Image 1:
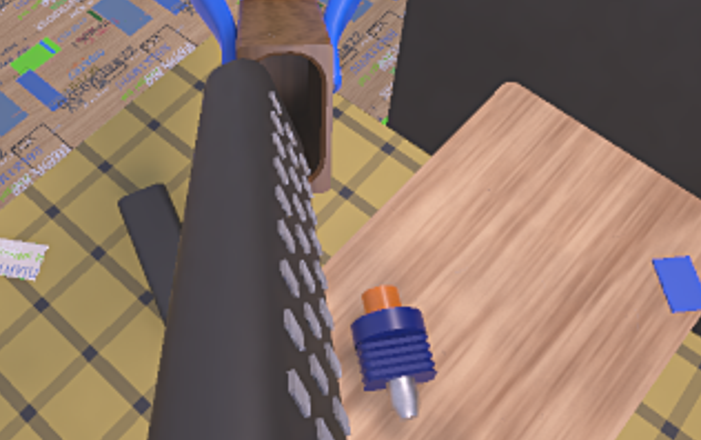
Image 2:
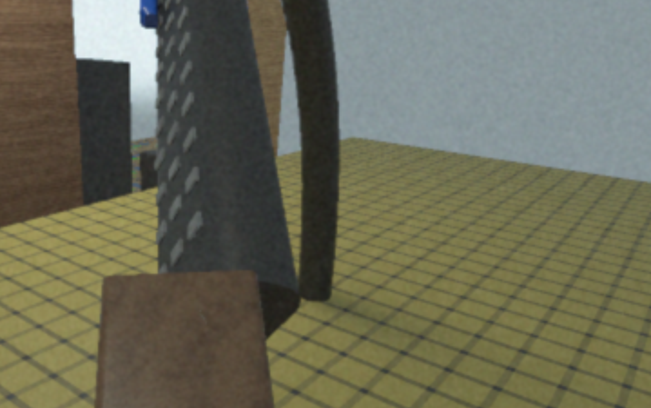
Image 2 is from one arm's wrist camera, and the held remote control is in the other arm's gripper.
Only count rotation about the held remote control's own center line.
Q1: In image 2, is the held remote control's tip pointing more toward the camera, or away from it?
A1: Toward
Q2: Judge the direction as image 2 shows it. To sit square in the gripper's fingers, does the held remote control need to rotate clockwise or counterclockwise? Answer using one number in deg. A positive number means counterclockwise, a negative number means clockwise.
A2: 23
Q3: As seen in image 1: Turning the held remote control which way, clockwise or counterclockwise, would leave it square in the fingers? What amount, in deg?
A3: Clockwise, 23°
